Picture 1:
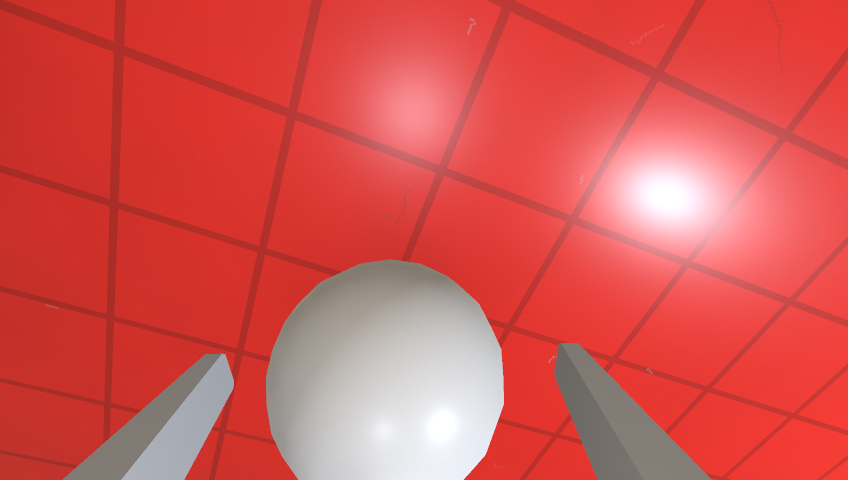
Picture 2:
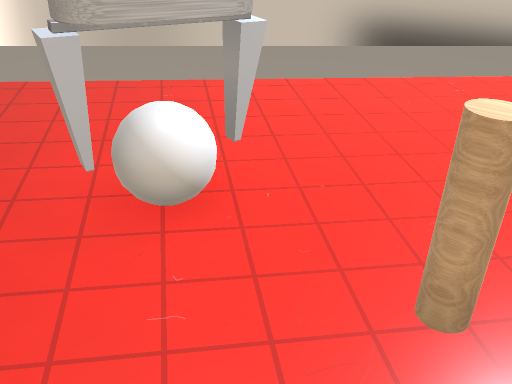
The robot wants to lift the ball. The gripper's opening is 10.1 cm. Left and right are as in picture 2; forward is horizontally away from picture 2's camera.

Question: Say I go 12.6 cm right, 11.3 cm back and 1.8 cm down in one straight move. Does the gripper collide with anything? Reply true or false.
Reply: true
